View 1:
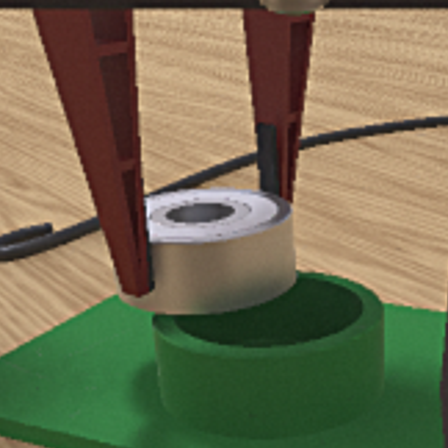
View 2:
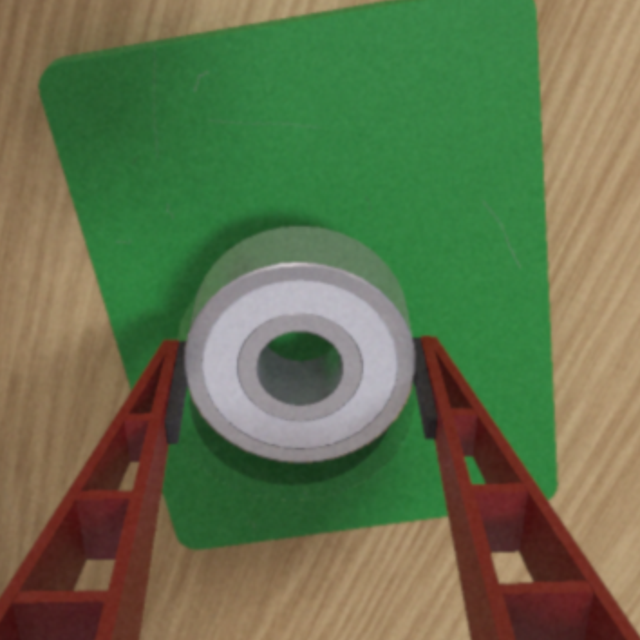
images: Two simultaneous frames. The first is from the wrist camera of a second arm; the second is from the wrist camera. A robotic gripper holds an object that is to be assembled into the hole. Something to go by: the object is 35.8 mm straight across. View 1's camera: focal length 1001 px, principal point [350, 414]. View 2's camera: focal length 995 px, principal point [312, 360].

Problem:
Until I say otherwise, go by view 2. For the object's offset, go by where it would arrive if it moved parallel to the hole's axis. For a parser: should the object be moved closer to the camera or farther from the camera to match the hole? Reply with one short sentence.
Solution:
It should be moved farther from the camera.
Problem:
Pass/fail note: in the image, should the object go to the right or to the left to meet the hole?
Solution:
To the left
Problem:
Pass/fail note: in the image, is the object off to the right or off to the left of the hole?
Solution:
Off to the right
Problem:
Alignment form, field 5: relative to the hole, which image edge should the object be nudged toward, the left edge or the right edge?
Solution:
Left edge
